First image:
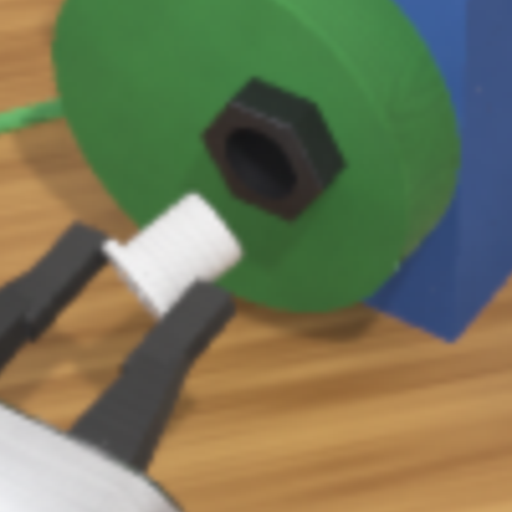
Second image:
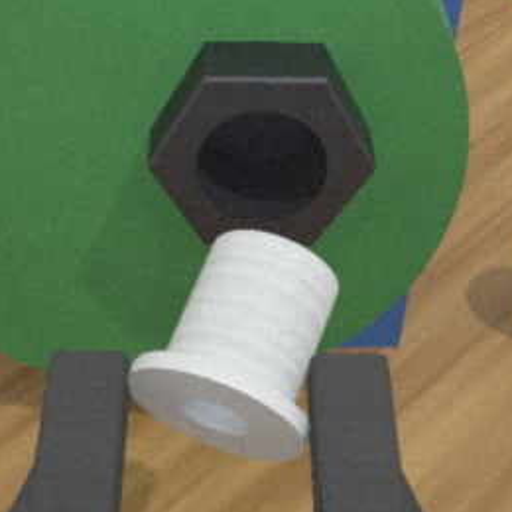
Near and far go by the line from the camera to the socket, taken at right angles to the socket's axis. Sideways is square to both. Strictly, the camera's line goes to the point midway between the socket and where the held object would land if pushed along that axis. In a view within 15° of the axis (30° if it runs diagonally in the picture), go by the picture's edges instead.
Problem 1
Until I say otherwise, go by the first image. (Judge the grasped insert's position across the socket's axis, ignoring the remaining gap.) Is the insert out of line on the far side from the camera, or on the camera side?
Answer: On the far side from the camera, 1.4 mm.
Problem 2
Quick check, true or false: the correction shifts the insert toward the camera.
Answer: True
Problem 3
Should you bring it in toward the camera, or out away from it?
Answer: In toward the camera
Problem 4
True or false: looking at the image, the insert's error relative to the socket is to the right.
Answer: True
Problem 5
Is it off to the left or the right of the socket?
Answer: right
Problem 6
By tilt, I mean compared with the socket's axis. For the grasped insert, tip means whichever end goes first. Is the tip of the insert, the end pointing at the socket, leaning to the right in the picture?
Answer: Yes
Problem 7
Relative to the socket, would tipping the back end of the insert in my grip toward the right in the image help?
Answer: Yes
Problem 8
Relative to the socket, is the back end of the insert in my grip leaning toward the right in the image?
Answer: No
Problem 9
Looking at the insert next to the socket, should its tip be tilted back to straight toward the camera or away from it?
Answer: Its tip should be tilted back away from the camera.
